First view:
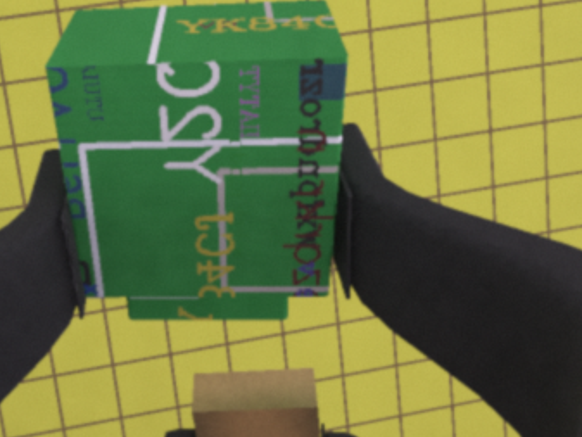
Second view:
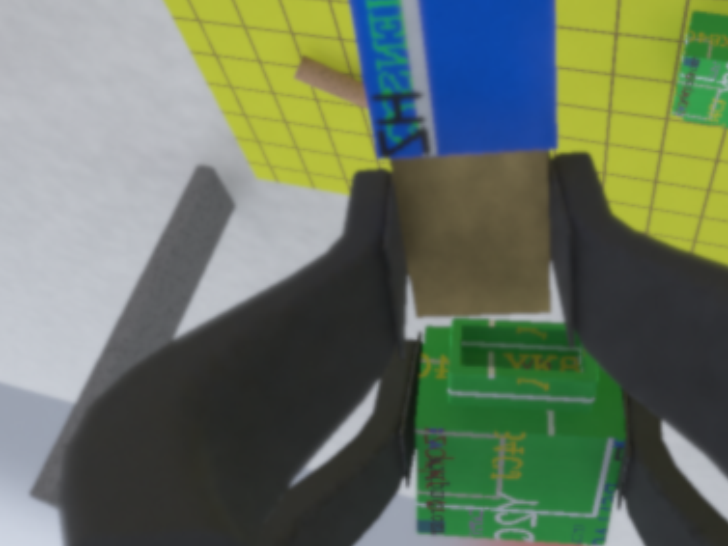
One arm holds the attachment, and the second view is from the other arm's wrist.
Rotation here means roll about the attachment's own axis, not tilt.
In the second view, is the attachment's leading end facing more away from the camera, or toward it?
toward

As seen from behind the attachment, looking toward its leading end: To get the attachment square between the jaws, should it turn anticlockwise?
yes
